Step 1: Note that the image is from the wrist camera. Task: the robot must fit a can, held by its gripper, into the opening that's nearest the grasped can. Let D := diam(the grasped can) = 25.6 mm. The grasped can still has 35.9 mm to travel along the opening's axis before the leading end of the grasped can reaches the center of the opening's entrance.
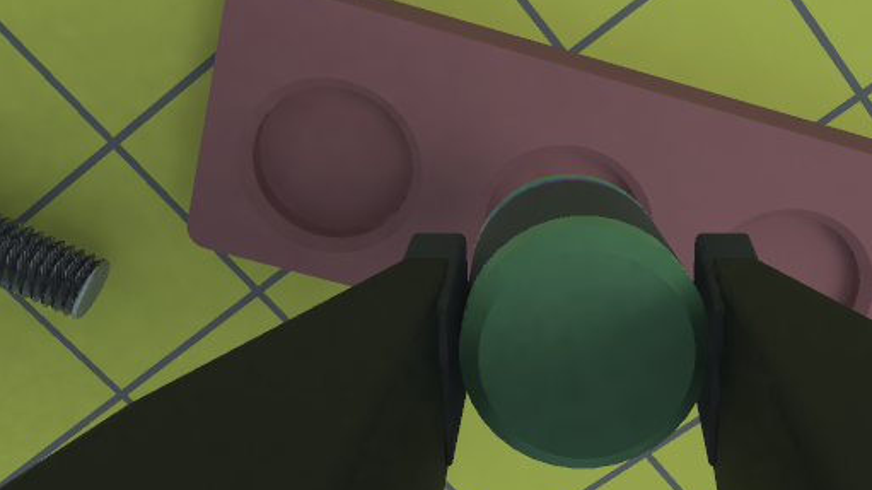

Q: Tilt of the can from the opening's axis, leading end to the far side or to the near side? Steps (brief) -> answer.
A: If it were straight, the can would be seen about 24° from end-on
It's seen about 14° from end-on
Its back end leans 24 - 14 = 10° to the near side, so its leading end points to the far side
Final answer: far side
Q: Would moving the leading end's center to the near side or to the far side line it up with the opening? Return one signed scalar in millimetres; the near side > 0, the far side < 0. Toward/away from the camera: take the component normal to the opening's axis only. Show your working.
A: Leading end at (567, 264), opening at (562, 231)
Gap along the axis ≈ 35.9 mm
Pushed straight in, it lands at (570, 176)
Its miss has a component of 54.6 px to the near side
Scale that way ≈ 5.47 px/mm
Offset = 54.6 / 5.47 = 10.0 mm
Final answer: -10.0
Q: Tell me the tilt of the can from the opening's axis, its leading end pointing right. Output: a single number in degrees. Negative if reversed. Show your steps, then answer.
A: Leading end at (567, 264)
30 mm back along its center line: (582, 333)
If it were straight, that would be at (564, 380)
The difference has a component of 16.5 px right
At about 9.37 px/mm, that's 16.5 / 9.37 = 1.8 mm
Its back end leans asin(1.8 / 30) = 3° that way, so its leading end points left
Final answer: -3
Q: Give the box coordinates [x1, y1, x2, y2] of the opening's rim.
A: [484, 156, 641, 301]
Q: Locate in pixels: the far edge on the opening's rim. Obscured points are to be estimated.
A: (560, 301)
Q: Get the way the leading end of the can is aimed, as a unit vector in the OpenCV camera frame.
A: [-0.07, -0.17, 0.98]
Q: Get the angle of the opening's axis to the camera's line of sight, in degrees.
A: 23
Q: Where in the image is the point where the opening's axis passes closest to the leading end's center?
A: (558, 330)
